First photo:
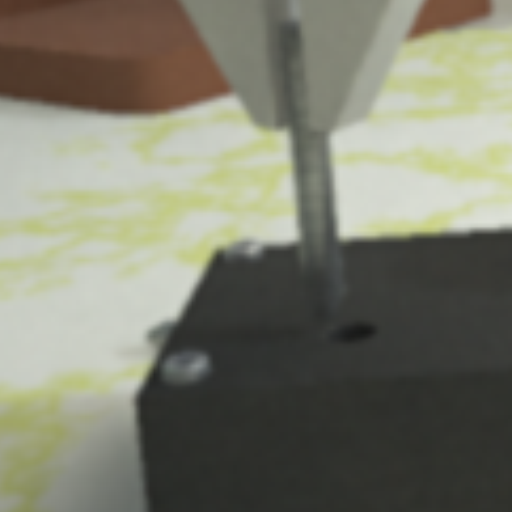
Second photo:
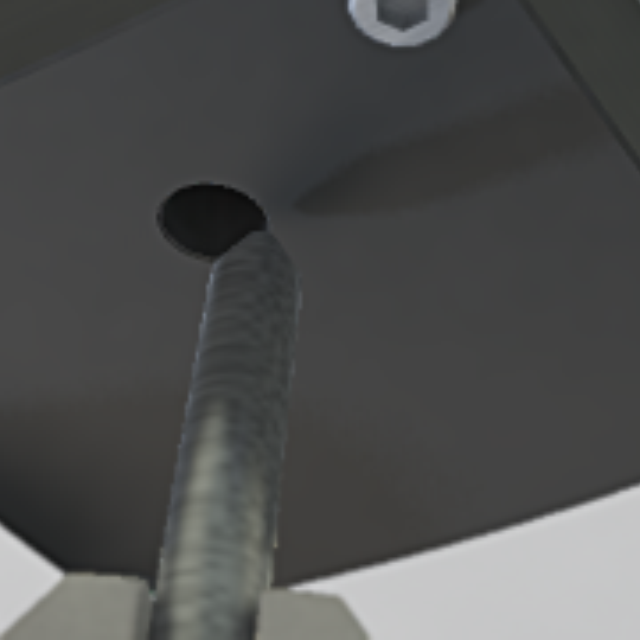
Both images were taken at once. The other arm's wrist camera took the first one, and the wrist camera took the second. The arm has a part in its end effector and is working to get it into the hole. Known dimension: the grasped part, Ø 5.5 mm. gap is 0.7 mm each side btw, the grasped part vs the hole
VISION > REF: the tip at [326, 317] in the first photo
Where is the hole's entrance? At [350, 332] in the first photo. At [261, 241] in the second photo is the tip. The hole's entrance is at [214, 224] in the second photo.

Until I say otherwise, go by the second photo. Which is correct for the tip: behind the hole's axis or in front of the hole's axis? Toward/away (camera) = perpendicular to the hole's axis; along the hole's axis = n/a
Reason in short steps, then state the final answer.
The second photo: tip at [261, 241], hole at [214, 224]
The first photo: tip at [326, 317], hole at [350, 332]
Let g be the gap along the axis, d the offset away from the second photo's camera, and s the offset to the right in the second photo
s ≈ 3.1 mm
In the second photo it looks 0.5 mm out along the axis: 0.72 g + 0.7 d - 0.02 s = 0.5
In the first photo it looks -3.0 mm across the axis (right is positive): 0.76 d - 0.66 s = -3.0
Solving: g = 2.0 mm, d = -1.3 mm
Final answer: in front

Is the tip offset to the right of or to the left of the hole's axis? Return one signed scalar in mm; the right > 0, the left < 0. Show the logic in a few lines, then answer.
Tip at [261, 241], hole at [214, 224]
Gap along the axis ≈ 2.0 mm
Pushed straight in, it lands at [265, 219]
Its miss has a component of 49.2 px to the right
Scale that way ≈ 15.99 px/mm
Offset = 49.2 / 15.99 = 3.1 mm
Final answer: 3.1

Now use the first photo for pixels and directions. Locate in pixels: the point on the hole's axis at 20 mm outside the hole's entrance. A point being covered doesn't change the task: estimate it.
[337, 191]

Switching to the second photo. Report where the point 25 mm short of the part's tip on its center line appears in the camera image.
[214, 583]

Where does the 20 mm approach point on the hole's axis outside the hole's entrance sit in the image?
[168, 476]

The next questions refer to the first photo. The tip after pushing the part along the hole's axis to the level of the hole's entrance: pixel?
[327, 331]
